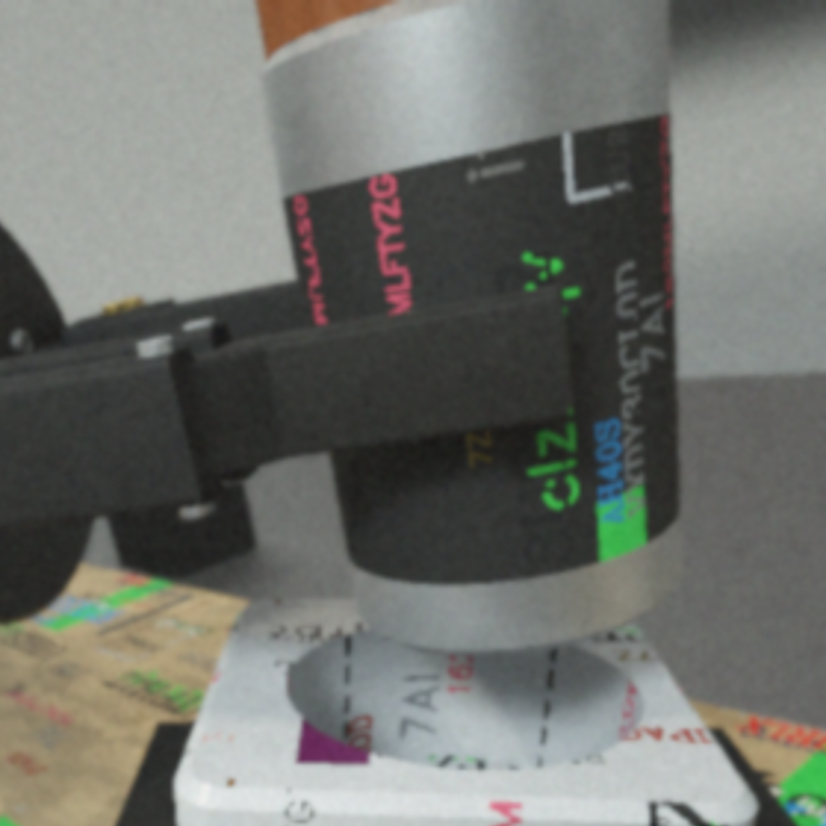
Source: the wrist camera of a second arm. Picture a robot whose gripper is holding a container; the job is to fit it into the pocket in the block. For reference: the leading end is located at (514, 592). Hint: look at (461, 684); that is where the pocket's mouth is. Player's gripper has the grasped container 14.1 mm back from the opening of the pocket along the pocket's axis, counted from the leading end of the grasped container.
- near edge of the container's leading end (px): (514, 654)
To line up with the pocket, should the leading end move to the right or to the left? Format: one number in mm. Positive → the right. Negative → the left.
-7.9
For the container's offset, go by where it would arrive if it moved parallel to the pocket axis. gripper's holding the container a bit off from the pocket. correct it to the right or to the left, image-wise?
to the left
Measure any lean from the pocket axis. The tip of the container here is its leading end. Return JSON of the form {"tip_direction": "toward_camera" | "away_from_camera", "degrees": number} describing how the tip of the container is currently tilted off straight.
{"tip_direction": "away_from_camera", "degrees": 3}
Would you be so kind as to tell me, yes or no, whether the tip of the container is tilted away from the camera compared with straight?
Yes
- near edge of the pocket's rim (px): (449, 768)
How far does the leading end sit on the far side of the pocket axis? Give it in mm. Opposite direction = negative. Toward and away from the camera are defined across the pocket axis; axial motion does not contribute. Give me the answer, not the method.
11.0
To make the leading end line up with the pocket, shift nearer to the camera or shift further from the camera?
nearer
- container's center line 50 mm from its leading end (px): (483, 296)
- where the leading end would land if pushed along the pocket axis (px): (507, 664)
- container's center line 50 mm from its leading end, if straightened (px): (544, 290)
